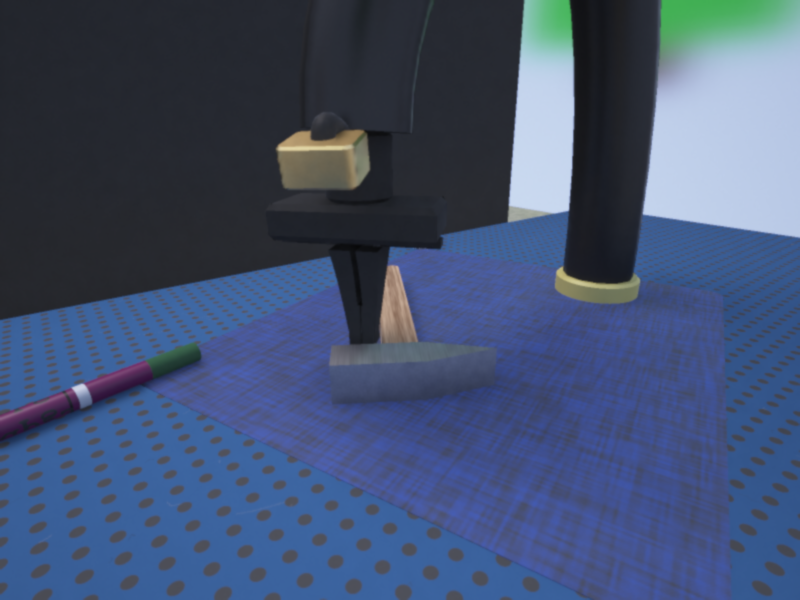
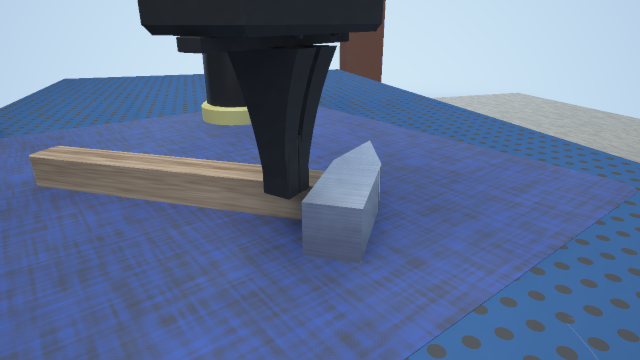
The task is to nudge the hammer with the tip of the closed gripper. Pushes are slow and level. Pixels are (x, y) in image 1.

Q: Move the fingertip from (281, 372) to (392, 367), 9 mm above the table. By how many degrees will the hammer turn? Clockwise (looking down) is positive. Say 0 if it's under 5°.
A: 0
